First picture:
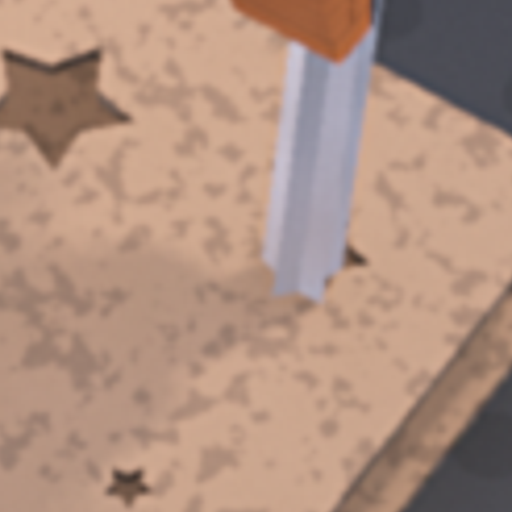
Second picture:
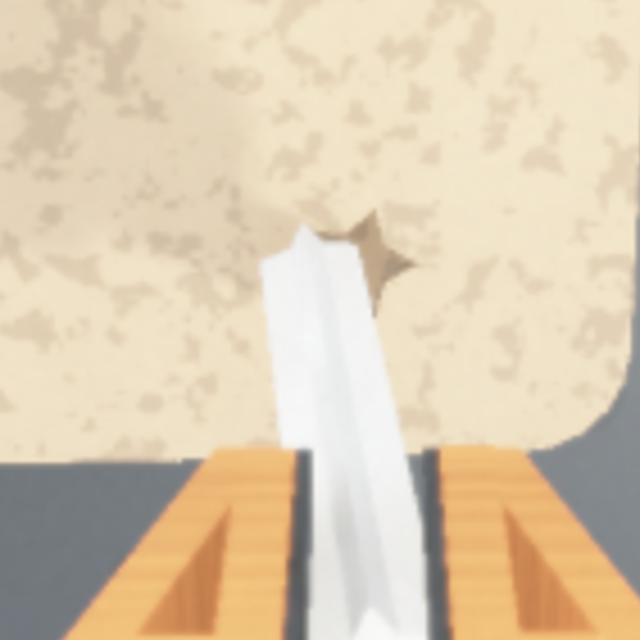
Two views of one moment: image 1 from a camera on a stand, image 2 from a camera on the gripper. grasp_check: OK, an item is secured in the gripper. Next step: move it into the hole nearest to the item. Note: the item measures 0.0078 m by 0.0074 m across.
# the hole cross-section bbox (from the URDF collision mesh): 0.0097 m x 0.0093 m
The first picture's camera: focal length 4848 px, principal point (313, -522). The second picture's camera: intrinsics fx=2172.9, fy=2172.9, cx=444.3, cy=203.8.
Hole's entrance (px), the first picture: (320, 251)
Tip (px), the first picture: (300, 273)
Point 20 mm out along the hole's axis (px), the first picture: (330, 123)
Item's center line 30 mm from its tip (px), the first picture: (328, 71)
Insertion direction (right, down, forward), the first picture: [-0.04, 0.72, 0.70]
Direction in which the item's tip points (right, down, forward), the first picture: [-0.09, 0.74, 0.67]
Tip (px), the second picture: (311, 267)
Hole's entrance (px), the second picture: (355, 264)
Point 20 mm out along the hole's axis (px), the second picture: (364, 367)
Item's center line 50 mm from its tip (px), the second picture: (368, 595)
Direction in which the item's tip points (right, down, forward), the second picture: [-0.12, -0.36, 0.93]
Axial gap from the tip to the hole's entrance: 0.4 mm
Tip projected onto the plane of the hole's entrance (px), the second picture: (311, 265)
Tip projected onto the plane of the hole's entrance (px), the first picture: (300, 275)
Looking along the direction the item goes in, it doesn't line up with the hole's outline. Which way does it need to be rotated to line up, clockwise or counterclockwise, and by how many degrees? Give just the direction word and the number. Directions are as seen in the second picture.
clockwise 27
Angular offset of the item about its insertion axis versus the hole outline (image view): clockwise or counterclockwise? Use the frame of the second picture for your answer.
counterclockwise
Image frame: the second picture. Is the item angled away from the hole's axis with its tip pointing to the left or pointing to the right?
Left
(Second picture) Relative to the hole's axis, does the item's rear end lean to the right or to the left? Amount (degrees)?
Right, 3°
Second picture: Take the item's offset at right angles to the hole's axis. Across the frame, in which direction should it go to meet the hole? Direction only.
right
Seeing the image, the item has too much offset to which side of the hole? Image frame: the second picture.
The left
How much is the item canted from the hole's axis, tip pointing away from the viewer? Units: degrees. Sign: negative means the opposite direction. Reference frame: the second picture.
-1
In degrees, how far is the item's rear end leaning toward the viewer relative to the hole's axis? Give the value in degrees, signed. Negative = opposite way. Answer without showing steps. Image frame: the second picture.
-1
